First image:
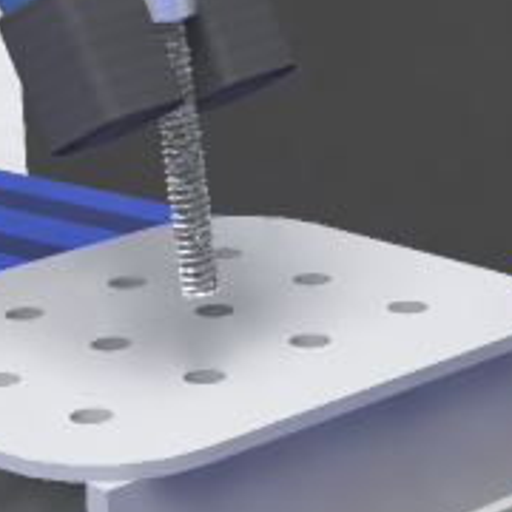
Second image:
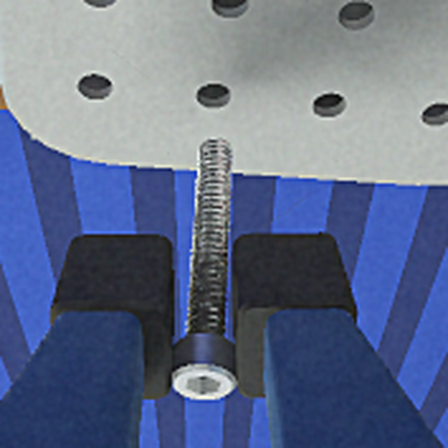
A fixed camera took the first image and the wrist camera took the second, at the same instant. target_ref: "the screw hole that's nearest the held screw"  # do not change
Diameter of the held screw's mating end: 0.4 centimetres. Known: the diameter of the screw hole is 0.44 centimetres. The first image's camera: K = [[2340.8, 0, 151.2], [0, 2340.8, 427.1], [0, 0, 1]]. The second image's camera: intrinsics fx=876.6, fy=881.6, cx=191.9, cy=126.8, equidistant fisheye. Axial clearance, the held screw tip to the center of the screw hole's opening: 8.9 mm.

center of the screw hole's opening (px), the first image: (204, 376)
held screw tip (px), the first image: (201, 292)
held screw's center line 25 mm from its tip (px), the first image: (168, 44)
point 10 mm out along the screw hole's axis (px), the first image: (201, 282)
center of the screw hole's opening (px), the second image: (213, 96)
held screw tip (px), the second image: (215, 149)
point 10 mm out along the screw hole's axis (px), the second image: (215, 157)
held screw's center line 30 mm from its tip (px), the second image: (203, 370)
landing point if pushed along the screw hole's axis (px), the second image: (214, 95)
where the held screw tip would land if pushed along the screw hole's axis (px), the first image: (204, 376)
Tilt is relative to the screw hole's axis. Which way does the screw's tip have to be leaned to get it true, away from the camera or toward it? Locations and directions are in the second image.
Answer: Toward
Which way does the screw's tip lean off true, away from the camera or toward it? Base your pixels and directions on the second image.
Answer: Away
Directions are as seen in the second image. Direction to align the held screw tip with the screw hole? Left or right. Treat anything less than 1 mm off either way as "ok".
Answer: ok
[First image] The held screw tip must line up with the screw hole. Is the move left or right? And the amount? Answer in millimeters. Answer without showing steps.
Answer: 0.0 mm
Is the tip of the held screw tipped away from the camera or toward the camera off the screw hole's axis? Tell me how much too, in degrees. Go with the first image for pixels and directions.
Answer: 0 degrees
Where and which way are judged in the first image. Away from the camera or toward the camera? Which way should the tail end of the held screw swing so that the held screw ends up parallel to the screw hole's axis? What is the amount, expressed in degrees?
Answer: 0 degrees
